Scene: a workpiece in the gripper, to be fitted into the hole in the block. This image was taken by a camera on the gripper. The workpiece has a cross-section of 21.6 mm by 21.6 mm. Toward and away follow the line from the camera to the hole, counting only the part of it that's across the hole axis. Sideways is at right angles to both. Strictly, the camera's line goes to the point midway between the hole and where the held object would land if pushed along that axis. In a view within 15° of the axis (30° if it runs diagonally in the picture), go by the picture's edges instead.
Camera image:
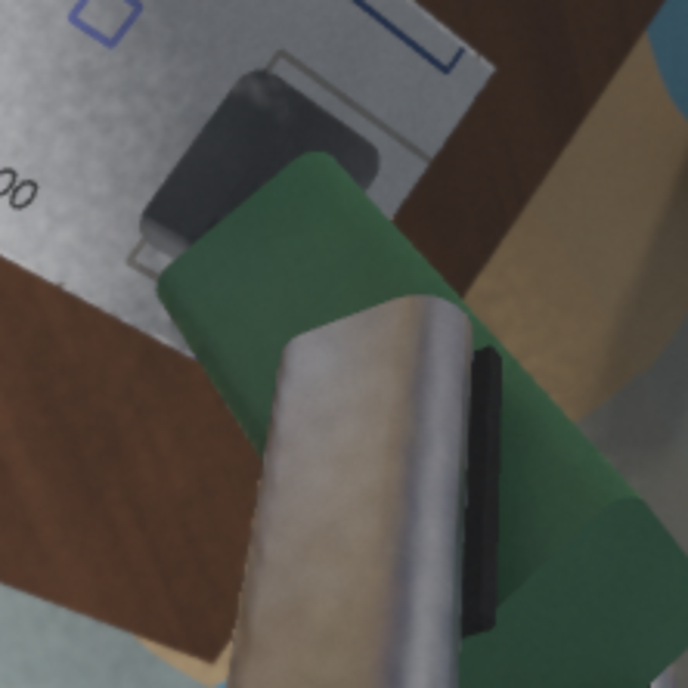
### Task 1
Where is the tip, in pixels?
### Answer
(288, 273)

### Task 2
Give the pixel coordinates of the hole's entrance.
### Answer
(265, 192)

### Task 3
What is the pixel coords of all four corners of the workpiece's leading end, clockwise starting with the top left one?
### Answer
(143, 285), (318, 139), (417, 262), (259, 400)

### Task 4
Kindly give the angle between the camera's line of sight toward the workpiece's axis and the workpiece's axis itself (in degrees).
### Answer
41°

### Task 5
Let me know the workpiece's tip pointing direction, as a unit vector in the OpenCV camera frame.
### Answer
[-0.53, -0.39, 0.75]

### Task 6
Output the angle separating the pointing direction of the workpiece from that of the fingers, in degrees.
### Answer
33°

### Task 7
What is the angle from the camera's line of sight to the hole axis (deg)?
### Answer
33°

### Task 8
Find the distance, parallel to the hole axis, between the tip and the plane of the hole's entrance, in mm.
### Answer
12.1 mm

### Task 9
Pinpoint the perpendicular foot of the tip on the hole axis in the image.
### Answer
(316, 232)

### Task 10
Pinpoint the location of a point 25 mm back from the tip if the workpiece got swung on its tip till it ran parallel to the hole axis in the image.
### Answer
(412, 379)

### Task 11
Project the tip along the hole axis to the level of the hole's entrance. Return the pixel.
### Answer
(238, 231)

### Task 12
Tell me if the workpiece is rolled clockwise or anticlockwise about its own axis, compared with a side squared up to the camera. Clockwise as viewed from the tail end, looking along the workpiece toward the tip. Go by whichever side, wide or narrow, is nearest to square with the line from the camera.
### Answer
Anticlockwise

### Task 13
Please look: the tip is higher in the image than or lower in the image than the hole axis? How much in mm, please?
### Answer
Lower, 4.9 mm

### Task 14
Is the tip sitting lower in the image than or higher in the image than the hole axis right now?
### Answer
Lower

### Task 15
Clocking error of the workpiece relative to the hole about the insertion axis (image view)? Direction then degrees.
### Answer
CW 13 deg

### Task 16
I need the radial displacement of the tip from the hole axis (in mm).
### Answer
4.9 mm
